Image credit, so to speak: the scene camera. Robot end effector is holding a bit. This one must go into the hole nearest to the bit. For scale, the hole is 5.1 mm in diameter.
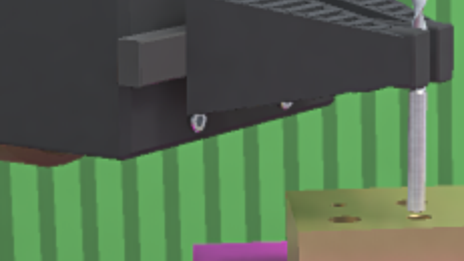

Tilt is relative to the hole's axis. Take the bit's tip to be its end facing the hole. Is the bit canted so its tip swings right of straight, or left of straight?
Left
